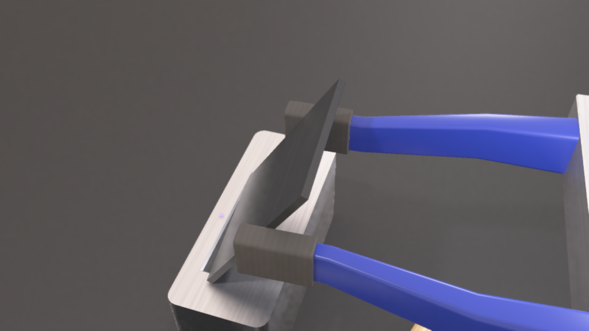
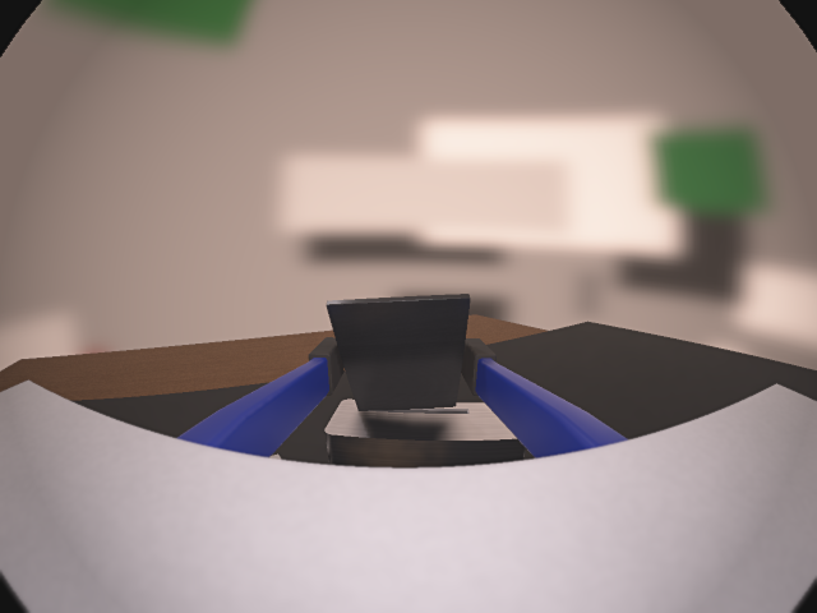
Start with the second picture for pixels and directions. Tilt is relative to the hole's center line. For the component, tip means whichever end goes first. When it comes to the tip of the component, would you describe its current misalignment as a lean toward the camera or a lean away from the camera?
Away
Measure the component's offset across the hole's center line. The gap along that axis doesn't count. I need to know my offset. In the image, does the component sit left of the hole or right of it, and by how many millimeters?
Left of it, 5.9 mm
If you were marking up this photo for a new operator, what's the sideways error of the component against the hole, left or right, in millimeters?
Left, 5.9 mm
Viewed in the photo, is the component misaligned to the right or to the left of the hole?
Left
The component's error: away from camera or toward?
Toward the camera.
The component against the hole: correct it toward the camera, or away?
away
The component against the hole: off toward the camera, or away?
toward the camera
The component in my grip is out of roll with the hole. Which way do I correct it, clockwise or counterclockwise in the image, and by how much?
Clockwise, by 4.1°.
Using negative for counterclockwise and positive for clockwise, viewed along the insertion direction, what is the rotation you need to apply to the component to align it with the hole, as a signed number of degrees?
+4.1°
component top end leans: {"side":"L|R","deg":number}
{"side":"L","deg":2.3}
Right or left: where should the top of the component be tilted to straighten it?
right
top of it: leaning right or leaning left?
left
